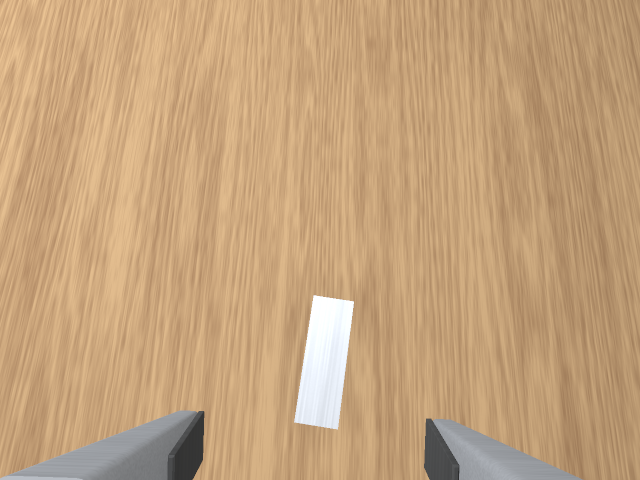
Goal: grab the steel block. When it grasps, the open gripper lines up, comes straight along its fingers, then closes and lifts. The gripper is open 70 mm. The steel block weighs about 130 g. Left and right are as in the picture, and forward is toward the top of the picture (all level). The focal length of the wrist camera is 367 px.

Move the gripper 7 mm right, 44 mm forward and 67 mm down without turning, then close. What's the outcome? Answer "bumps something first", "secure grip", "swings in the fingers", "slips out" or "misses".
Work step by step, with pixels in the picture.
Open fingertips: (261, 307) and (395, 311)
Their height above the table: 11 mm
Way in: clear.
The fingers overlap it by 4 mm from their tips.
Width at the pads: 21 mm
Once gripped, the pads press on it about 10° from head-on.
Weight: about 130 g
Center of mass: (325, 358)
The pads can hold that.
Answer: secure grip
